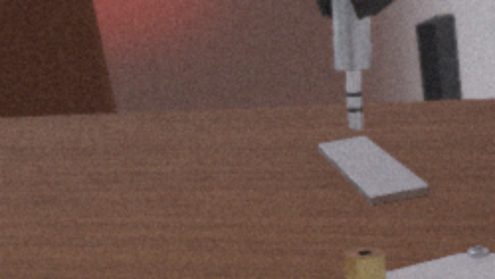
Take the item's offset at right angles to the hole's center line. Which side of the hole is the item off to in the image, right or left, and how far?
Left, 0.8 mm
